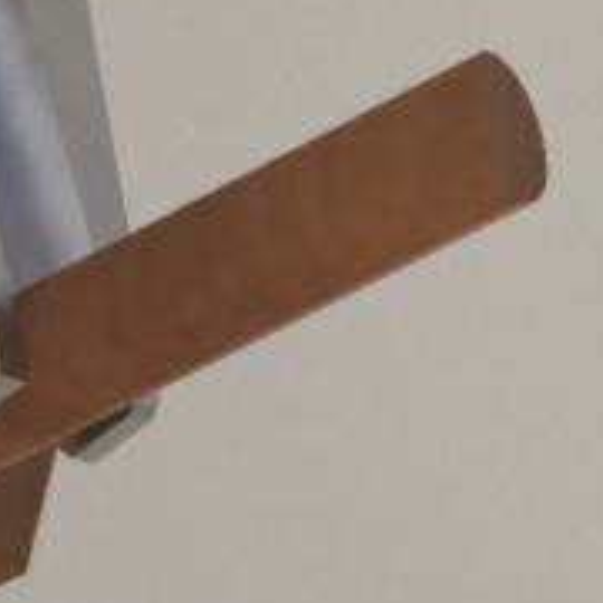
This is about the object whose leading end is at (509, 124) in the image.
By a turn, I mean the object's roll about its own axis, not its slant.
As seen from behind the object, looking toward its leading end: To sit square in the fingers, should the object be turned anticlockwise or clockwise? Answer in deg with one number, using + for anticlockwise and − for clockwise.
-18
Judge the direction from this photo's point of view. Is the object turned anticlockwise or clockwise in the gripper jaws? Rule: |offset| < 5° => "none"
clockwise
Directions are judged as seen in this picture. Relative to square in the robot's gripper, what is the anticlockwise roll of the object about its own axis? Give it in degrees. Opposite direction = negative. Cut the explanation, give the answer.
-18
